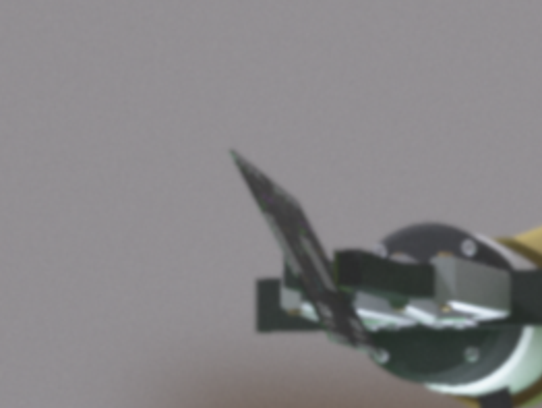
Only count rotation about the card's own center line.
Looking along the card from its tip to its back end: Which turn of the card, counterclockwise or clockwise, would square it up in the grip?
clockwise
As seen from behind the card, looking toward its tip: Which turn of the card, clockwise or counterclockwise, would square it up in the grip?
counterclockwise
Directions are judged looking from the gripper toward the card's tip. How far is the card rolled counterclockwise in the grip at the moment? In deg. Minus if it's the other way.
-28
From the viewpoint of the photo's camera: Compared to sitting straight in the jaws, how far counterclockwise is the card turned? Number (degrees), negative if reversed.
28
